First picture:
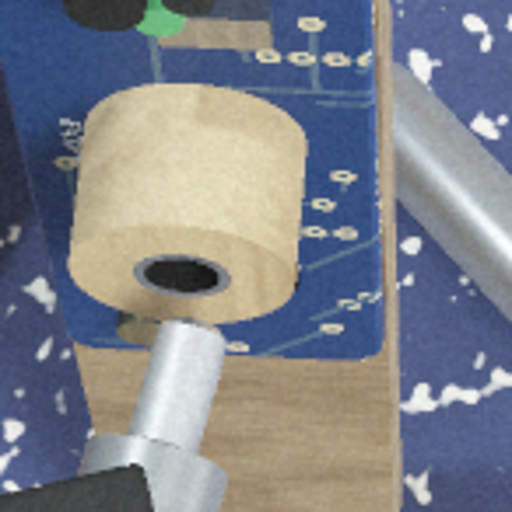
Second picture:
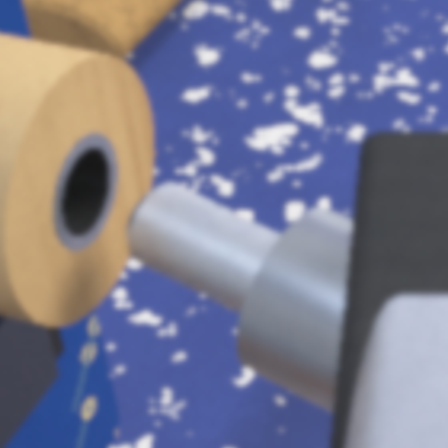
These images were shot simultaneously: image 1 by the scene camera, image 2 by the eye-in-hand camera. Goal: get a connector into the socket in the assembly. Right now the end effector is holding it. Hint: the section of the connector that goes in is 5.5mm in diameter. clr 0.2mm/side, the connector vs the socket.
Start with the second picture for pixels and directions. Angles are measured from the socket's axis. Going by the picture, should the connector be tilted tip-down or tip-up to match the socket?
tip-down
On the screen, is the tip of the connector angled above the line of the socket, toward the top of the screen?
Yes
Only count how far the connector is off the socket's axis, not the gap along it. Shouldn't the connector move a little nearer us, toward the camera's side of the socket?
Yes
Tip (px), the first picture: (195, 325)
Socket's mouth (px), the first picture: (181, 275)
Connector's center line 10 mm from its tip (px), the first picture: (161, 447)
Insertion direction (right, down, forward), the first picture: [0.07, -0.90, 0.42]
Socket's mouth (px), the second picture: (86, 191)
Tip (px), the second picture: (145, 217)
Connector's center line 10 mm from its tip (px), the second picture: (275, 282)
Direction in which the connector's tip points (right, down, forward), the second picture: [-0.87, -0.40, 0.29]
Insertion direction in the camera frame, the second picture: [-0.95, -0.20, 0.24]
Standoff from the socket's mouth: 3.2 mm
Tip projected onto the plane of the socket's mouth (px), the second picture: (101, 207)
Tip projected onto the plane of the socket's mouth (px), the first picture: (199, 288)
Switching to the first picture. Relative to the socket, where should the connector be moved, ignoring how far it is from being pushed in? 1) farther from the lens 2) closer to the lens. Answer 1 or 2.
2
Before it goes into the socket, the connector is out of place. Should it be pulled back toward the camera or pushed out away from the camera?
Pulled back
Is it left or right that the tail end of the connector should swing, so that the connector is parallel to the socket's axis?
Right
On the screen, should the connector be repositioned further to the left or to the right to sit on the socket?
It should be repositioned further to the left.
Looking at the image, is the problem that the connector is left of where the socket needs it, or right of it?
It's right of it.
